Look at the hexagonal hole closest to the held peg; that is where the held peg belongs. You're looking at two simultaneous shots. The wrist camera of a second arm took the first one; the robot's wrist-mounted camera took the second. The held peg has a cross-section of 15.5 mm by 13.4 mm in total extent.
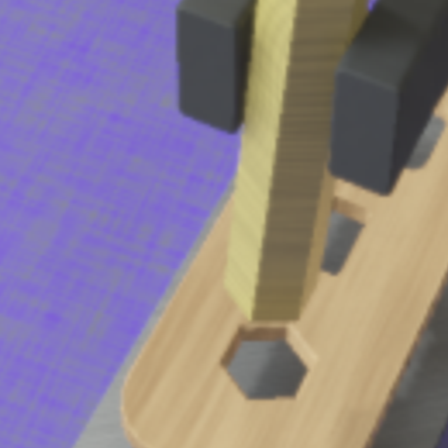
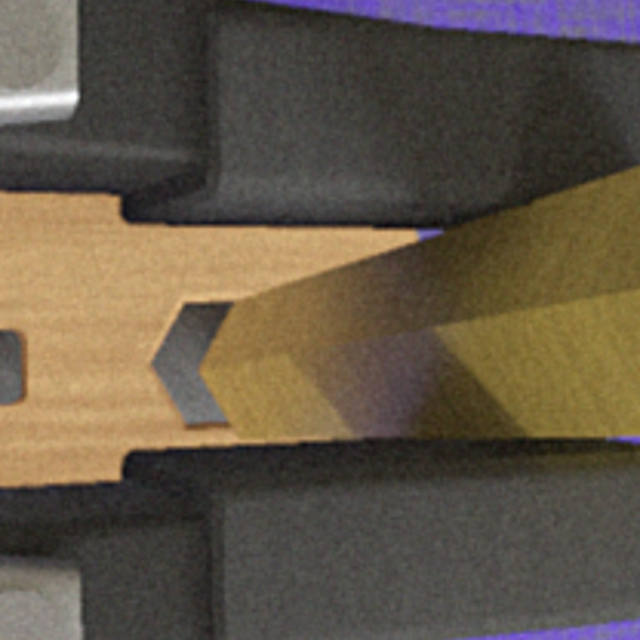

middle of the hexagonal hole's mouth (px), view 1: [269, 360]
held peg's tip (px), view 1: [270, 285]
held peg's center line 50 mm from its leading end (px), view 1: [298, 101]
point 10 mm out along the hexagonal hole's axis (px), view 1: [271, 330]
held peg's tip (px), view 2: [277, 368]
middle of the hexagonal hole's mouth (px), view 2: [223, 360]
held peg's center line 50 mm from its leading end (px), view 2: [471, 338]
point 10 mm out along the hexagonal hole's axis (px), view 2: [247, 360]
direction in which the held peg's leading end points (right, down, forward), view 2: [-0.43, 0.09, 0.90]
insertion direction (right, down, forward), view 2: [-0.44, 0.05, 0.89]
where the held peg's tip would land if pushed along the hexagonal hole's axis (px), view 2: [219, 368]
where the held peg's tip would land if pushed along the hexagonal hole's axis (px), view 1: [265, 356]
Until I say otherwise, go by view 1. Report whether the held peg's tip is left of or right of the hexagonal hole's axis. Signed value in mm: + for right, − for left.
-1
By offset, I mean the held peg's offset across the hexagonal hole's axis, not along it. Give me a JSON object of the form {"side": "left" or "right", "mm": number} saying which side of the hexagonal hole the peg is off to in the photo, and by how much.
{"side": "left", "mm": 1}
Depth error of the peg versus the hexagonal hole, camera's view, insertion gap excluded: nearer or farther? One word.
farther
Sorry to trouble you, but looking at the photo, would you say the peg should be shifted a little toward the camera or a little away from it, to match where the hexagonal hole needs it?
toward
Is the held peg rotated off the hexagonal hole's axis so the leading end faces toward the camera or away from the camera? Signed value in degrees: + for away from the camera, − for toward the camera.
0.3
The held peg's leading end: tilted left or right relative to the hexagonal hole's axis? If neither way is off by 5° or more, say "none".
none
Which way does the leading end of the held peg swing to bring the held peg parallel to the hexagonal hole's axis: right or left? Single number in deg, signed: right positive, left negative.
2.5
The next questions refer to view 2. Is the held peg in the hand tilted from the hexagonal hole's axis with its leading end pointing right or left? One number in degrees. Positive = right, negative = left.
0.7
